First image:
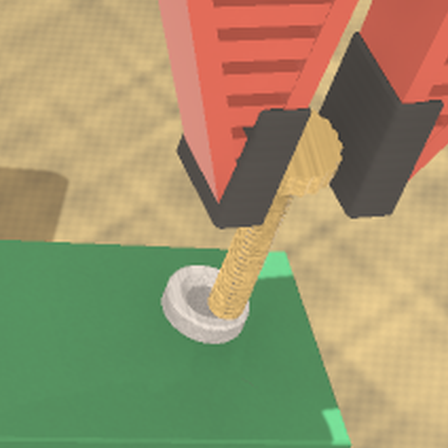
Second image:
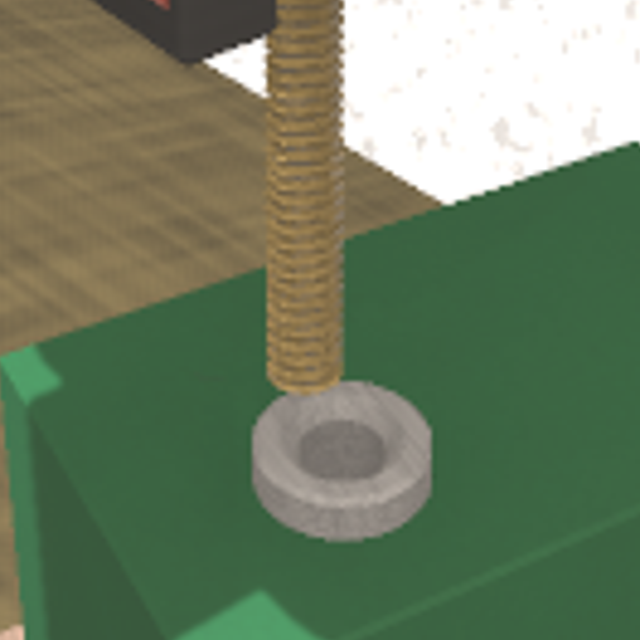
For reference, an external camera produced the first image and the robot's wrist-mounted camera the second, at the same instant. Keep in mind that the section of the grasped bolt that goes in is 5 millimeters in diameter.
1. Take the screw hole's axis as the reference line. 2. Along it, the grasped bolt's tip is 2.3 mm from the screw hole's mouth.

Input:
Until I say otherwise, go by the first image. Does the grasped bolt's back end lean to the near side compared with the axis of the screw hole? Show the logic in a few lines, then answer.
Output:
If it were straight, the grasped bolt would be seen about 47° from end-on
It's seen about 40° from end-on
Its back end leans 47 - 40 = 7° to the near side, so its tip points to the far side
So: Yes
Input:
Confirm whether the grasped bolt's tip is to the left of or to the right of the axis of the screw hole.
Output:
Right
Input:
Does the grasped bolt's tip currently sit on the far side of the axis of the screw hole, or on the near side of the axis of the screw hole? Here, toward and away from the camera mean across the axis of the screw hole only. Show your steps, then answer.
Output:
The first image: tip at (225, 305), screw hole at (209, 295)
The second image: tip at (304, 374), screw hole at (342, 436)
Let g be the gap along the axis, d the offset away from the first image's camera, and s the offset to the right in the first image
s ≈ 2.4 mm
In the first image it looks -0.3 mm out along the axis: 0.74 g + 0.68 d = -0.3
In the second image it looks 3.7 mm out along the axis: 0.75 g - 0.66 d + 0.01 s = 3.7
Solving: g = 2.3 mm, d = -2.9 mm
So: Near side
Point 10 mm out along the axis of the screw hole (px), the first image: (232, 241)
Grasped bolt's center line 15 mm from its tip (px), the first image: (256, 233)
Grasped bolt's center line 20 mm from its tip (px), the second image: (304, 81)
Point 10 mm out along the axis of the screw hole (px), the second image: (341, 303)
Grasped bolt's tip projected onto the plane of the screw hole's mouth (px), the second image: (305, 403)
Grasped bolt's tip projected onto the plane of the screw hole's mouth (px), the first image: (220, 317)
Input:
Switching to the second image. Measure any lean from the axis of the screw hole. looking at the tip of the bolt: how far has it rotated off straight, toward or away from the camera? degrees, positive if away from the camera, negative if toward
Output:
-7°
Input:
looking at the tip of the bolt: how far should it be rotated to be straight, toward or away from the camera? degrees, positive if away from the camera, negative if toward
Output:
+7°
